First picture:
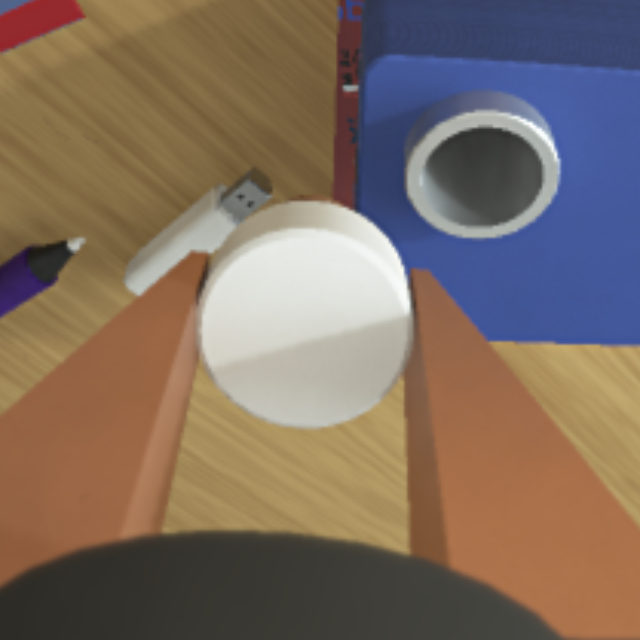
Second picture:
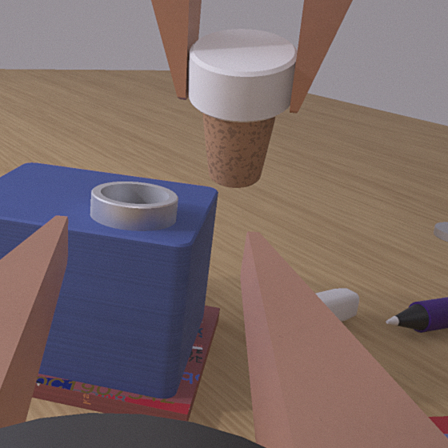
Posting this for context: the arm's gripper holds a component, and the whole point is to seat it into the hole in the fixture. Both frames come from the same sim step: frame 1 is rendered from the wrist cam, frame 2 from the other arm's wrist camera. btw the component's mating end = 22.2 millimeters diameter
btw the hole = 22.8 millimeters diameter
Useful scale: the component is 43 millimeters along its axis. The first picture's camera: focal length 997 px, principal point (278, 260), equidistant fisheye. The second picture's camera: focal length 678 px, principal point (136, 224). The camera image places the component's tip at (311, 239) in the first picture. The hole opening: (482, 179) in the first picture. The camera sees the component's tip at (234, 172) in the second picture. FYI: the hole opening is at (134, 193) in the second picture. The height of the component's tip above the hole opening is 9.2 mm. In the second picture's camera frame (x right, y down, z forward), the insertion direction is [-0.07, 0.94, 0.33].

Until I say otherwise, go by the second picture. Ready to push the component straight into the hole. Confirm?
Not yet. Swing the component's rear end 4° right and 20° to the far side, pivoting on its tip. Shift the component 32.0 mm left and 4.1 mm to the near side. Then slide it straight in.
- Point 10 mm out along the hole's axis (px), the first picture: (487, 211)
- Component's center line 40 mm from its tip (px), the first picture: (304, 326)
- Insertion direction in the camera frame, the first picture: [0.08, -0.64, 0.77]
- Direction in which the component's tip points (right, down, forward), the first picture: [0.06, -0.33, 0.94]
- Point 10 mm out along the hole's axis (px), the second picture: (137, 164)
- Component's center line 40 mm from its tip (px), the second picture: (242, 59)
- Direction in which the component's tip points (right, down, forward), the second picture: [0.03, 0.78, 0.62]
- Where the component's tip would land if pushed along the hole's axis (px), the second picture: (231, 199)
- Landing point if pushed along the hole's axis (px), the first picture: (314, 209)
